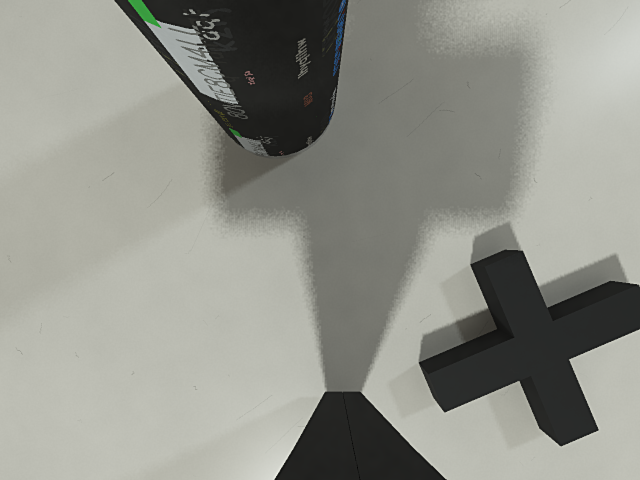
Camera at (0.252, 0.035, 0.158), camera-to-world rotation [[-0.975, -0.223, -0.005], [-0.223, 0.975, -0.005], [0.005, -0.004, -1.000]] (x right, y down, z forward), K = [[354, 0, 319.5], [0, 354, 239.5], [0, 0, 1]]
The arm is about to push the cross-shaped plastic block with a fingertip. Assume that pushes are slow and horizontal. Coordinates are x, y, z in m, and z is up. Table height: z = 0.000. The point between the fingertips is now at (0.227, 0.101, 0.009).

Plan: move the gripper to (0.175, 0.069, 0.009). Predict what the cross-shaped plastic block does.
It slides along with almost no turn.

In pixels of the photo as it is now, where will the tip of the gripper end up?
(479, 363)

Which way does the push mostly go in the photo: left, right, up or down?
right

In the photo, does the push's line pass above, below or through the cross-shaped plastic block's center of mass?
Through it

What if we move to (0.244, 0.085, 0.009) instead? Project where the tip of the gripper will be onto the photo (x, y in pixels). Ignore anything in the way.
(311, 361)

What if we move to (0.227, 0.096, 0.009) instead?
(344, 397)

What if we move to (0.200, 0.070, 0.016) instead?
(426, 355)
